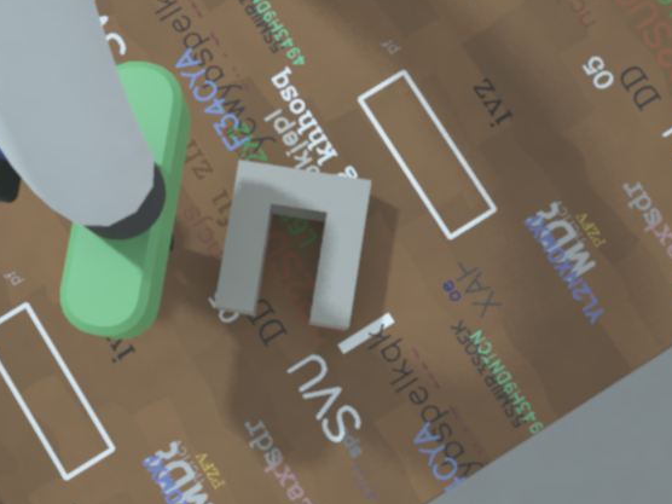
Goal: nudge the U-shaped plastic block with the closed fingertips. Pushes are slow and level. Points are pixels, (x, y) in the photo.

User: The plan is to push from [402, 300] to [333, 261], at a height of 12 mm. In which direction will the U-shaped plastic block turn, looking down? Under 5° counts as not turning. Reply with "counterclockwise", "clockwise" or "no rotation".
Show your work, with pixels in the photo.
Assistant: In the photo, it goes mostly left.
The center of mass is at [294, 238].
The push's line passes through the center of mass.
Pushing left, through the center of mass, slides it with almost no turn.
Answer: no rotation
